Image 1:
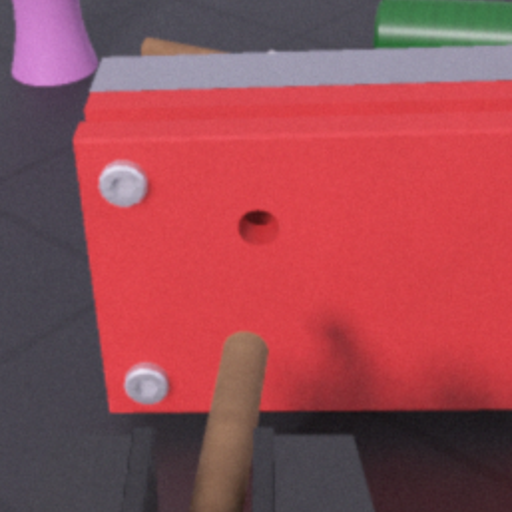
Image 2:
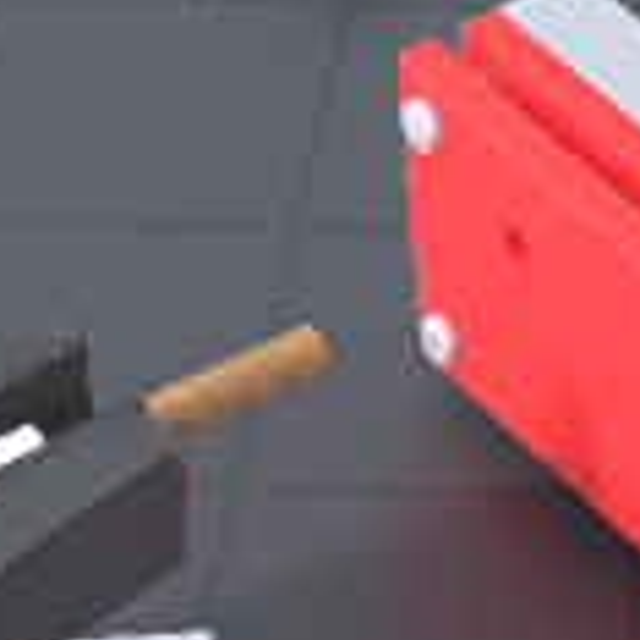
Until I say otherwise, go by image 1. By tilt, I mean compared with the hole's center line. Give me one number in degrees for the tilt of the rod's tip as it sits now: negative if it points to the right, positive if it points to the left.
-3°
